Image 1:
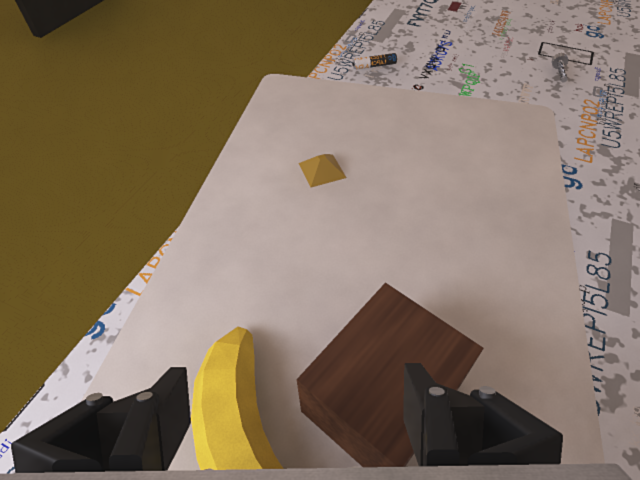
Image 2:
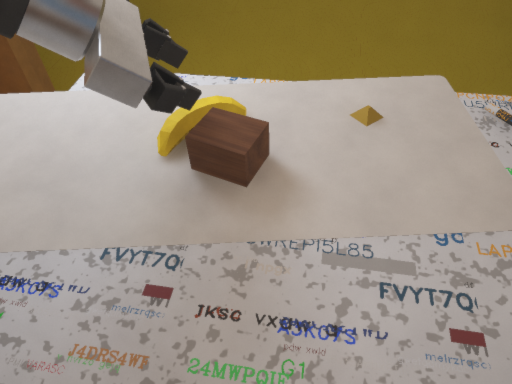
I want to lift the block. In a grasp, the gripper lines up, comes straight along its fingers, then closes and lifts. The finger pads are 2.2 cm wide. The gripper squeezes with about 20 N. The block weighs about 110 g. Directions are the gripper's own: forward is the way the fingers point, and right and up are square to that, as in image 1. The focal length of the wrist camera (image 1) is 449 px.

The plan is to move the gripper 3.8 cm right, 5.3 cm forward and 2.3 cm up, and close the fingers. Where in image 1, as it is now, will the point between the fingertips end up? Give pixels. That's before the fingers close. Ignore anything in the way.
(383, 286)

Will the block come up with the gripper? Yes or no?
No

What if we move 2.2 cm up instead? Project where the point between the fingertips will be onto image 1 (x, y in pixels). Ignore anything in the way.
(294, 337)

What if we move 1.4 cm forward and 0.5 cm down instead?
(298, 386)

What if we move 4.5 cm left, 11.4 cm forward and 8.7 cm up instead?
(223, 148)

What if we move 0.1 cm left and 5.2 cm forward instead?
(299, 334)
